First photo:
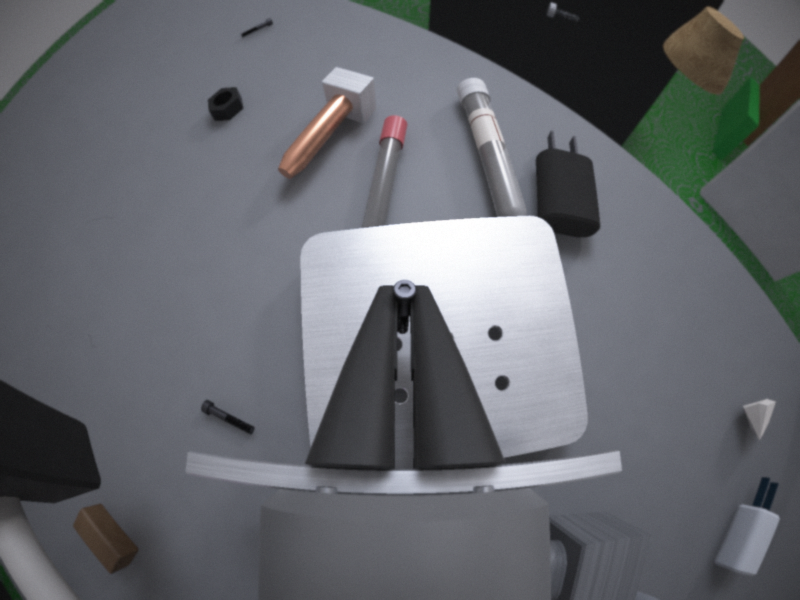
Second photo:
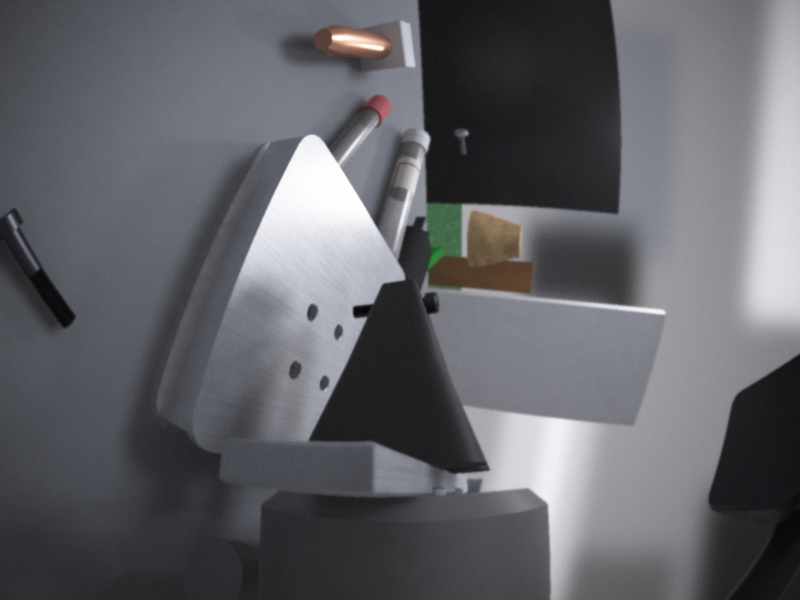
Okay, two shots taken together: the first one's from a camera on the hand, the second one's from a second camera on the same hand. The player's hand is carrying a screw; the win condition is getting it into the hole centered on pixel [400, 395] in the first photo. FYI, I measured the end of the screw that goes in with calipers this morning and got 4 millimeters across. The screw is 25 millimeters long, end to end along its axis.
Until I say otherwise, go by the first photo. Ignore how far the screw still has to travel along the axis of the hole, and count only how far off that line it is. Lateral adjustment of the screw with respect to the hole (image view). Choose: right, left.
Left
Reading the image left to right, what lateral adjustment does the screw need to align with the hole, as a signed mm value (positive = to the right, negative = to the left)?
-0.8 mm
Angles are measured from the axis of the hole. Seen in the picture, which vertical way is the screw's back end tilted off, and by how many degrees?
Up, 15°
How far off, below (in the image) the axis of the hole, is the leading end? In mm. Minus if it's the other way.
-21.5
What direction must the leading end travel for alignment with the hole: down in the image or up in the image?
Down
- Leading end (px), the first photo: (402, 329)
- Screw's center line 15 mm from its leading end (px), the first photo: (403, 306)
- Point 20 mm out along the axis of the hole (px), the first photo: (399, 395)
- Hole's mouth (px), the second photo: (295, 370)
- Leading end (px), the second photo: (354, 312)
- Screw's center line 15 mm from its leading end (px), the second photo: (403, 306)
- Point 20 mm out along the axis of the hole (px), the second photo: (355, 384)
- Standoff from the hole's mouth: 12.4 mm
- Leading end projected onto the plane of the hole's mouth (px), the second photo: (319, 307)
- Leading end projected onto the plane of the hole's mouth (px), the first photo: (402, 335)
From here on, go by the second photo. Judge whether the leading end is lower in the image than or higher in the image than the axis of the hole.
Higher
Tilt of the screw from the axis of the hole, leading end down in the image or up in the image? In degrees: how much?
14 degrees down
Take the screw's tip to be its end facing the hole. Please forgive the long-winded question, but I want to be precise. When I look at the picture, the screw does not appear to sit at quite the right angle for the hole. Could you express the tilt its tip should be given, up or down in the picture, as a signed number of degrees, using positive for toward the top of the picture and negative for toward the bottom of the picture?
+14°
